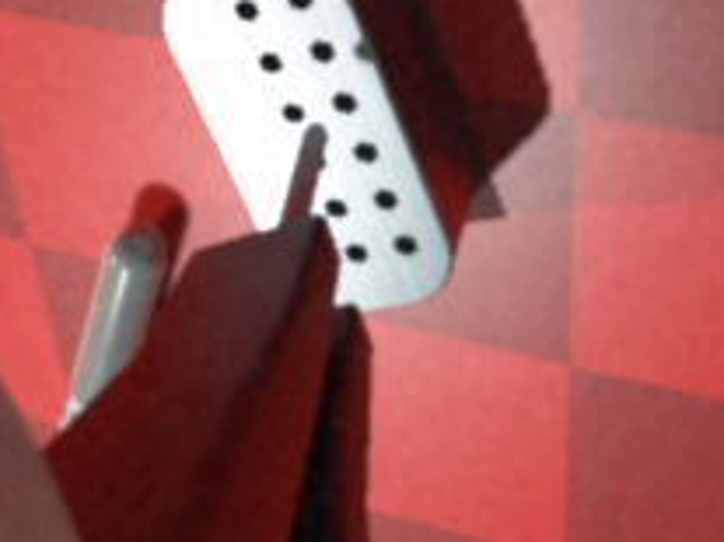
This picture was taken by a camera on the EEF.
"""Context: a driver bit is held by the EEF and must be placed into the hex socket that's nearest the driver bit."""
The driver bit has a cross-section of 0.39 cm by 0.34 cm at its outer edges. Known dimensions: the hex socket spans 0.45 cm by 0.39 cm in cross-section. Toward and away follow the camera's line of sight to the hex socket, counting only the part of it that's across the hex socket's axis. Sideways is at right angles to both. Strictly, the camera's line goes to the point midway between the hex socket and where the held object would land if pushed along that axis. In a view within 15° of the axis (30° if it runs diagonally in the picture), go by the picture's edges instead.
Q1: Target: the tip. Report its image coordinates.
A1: (316, 133)

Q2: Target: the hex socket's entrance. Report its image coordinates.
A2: (344, 103)

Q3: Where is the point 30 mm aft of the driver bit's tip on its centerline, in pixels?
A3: (298, 202)

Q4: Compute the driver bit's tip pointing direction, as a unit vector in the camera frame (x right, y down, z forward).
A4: [0.02, -0.29, 0.96]

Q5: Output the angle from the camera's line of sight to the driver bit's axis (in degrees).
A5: 17.3°

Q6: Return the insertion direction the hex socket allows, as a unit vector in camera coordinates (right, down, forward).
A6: [0.20, -0.56, 0.80]

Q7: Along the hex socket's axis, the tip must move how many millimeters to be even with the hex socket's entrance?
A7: 9 mm

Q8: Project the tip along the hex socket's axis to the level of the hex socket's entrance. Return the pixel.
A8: (330, 100)

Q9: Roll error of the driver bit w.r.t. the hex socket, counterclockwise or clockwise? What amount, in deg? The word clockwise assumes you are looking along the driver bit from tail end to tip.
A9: Hard to tell from this view: somewhere between 10.0° clockwise and 28.0° counterclockwise. A closer look or another angle would help.

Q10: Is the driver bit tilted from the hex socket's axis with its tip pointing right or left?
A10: left

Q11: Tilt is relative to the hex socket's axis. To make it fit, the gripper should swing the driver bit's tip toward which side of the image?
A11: Right

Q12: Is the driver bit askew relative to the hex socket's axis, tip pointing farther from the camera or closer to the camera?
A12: farther

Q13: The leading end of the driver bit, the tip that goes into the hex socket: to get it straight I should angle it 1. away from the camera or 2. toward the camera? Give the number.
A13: 2

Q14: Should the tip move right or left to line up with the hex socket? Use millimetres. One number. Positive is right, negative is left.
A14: 2

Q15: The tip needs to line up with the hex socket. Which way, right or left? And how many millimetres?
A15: right, 2 mm
